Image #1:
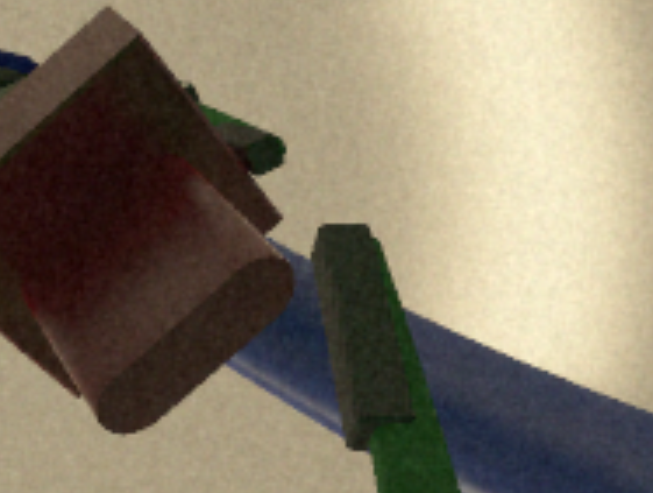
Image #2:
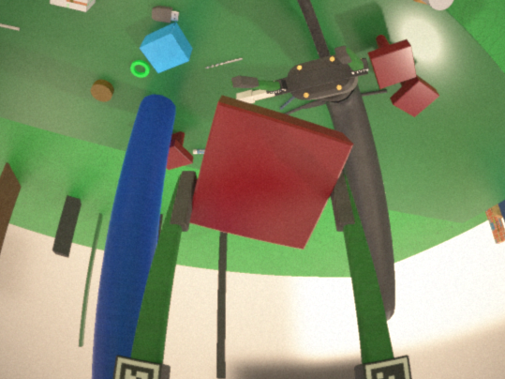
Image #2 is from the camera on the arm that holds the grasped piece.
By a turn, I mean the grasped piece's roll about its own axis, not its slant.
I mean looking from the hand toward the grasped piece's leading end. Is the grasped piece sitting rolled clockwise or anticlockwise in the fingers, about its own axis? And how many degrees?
clockwise, 17.9 deg
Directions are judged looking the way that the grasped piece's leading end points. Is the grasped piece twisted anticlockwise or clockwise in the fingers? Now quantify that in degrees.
clockwise, 17.9 deg
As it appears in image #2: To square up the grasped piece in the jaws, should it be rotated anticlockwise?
yes
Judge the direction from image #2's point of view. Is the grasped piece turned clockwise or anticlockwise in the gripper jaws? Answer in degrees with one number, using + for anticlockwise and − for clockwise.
-17.9
